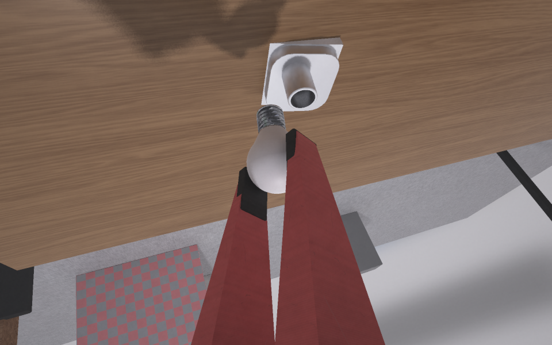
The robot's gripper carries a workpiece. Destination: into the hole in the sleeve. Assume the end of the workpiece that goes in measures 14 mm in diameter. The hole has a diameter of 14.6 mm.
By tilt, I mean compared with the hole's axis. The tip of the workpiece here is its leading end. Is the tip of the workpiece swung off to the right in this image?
Yes.
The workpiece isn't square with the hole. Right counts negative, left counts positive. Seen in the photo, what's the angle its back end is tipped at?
3°
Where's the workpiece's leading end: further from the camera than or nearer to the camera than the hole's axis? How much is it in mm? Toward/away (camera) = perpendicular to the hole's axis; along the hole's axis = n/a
nearer, 17.3 mm
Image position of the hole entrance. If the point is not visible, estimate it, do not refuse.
(302,99)
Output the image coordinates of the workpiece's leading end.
(269,113)
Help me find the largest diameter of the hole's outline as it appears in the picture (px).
25 px
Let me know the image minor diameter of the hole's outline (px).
17 px
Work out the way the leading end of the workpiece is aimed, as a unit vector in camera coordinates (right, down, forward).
[-0.11, -0.85, 0.52]
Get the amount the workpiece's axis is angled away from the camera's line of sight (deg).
48 degrees
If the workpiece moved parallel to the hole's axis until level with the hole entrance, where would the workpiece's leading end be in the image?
(264,86)
